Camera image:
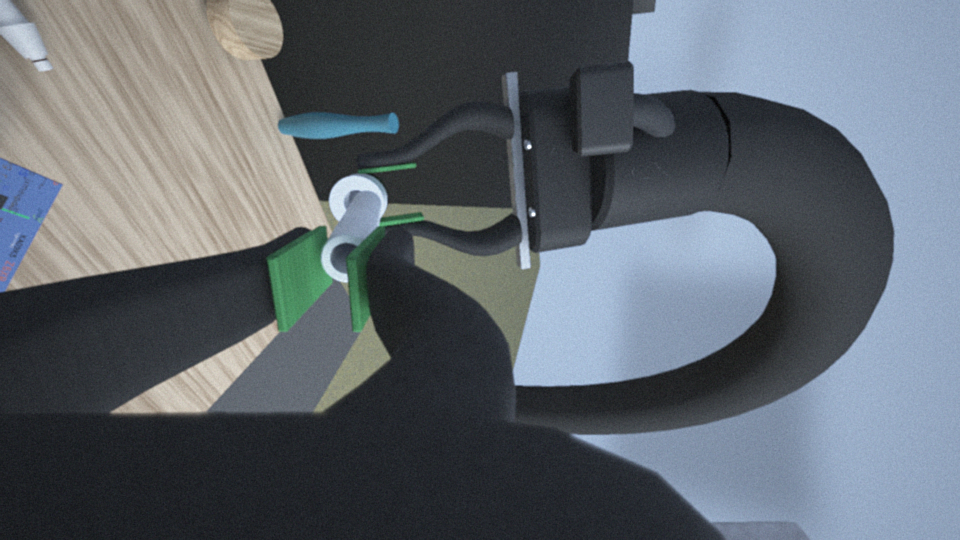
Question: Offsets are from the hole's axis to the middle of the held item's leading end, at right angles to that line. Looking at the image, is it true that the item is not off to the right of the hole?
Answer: No
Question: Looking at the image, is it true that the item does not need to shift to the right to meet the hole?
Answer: Yes
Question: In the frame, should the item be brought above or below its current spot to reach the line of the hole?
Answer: Below
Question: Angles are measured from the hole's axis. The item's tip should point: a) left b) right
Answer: b
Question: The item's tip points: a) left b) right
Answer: a
